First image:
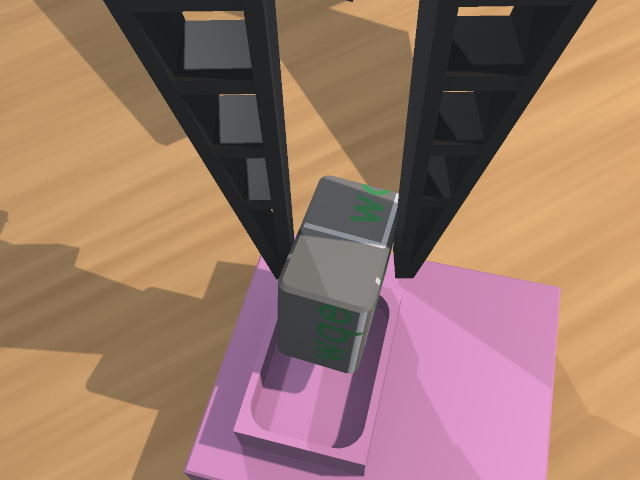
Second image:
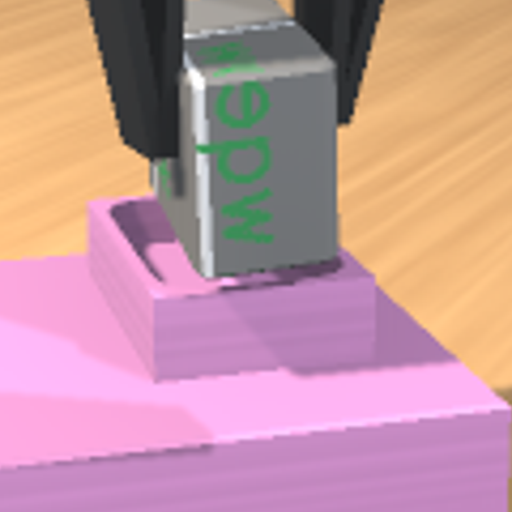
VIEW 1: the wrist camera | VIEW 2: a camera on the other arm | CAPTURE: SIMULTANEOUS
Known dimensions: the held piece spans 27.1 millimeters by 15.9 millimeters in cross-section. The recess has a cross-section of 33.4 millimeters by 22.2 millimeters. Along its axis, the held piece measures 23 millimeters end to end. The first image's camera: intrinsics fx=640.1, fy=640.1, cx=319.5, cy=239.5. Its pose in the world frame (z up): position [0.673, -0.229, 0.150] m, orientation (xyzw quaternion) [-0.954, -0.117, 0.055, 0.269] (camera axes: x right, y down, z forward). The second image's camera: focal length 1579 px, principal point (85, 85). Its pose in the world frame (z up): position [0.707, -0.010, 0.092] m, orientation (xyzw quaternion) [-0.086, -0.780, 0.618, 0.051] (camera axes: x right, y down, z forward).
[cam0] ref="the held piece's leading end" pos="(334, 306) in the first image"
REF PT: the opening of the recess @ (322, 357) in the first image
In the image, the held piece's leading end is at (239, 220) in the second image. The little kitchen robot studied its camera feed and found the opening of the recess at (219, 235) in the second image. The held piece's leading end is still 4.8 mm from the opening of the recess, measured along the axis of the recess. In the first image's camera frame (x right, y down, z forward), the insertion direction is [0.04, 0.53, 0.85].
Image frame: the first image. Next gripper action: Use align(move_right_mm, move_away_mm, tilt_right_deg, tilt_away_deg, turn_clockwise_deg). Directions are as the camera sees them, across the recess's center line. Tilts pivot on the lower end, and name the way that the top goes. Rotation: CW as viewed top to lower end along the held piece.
align(-3.1, -8.5, -6, -5, -2)
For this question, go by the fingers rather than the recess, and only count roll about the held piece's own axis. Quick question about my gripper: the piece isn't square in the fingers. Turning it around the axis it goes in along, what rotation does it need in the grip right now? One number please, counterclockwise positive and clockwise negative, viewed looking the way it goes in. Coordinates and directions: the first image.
16°
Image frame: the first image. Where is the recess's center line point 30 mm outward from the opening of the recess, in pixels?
(315, 287)
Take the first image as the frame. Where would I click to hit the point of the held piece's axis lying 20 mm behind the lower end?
(343, 246)
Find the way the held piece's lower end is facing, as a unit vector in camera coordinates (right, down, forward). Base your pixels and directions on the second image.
[0.07, 0.93, 0.36]
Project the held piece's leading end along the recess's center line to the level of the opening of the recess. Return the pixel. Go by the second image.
(239, 260)
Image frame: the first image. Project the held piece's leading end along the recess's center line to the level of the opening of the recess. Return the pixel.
(334, 317)
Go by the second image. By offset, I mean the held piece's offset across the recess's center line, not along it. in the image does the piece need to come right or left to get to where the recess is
left
